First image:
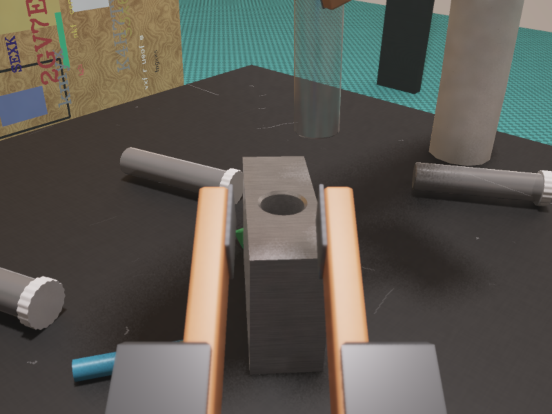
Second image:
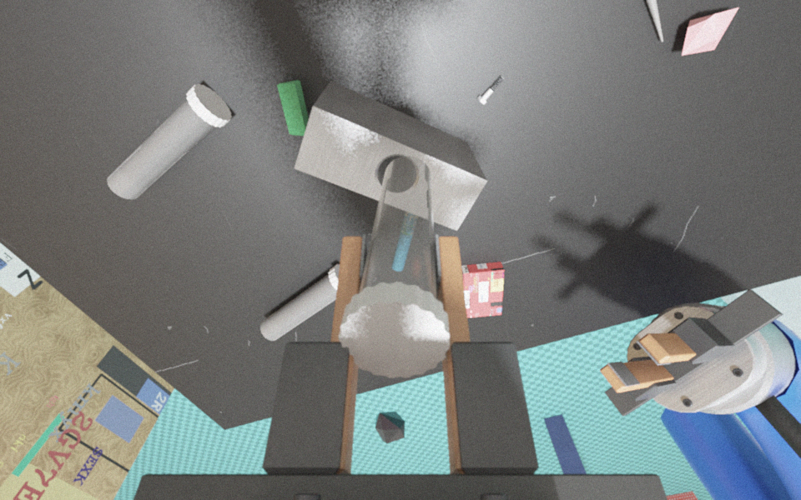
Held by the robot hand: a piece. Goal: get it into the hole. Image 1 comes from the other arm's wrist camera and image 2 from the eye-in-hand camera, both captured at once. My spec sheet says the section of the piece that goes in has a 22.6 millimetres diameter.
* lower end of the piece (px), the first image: [316, 131]
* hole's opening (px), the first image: [282, 202]
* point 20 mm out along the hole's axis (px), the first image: [283, 168]
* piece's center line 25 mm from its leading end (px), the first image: [317, 82]
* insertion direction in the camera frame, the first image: [-0.02, 0.86, 0.51]
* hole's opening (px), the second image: [397, 175]
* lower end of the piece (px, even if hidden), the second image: [407, 177]
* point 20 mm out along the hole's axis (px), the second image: [397, 190]
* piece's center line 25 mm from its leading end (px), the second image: [405, 201]
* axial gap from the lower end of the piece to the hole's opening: 39.1 mm
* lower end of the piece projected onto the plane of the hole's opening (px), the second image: [405, 150]
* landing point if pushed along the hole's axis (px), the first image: [312, 199]
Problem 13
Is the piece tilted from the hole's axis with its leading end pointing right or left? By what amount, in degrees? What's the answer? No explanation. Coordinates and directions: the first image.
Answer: 2.4° right
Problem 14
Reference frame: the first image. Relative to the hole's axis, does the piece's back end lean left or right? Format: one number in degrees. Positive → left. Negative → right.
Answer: 2.4
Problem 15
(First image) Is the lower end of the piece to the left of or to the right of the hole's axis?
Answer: right
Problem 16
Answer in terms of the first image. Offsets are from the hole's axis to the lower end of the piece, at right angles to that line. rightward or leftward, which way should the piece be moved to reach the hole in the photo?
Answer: leftward
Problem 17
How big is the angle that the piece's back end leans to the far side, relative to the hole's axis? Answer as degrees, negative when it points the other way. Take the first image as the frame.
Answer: 3.4
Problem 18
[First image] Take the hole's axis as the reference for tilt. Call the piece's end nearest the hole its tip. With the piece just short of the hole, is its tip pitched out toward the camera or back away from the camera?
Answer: Out toward the camera
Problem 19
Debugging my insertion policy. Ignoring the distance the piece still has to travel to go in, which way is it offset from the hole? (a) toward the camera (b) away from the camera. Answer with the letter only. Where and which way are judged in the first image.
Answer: b
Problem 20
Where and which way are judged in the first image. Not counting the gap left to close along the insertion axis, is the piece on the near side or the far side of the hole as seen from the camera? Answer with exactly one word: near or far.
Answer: far
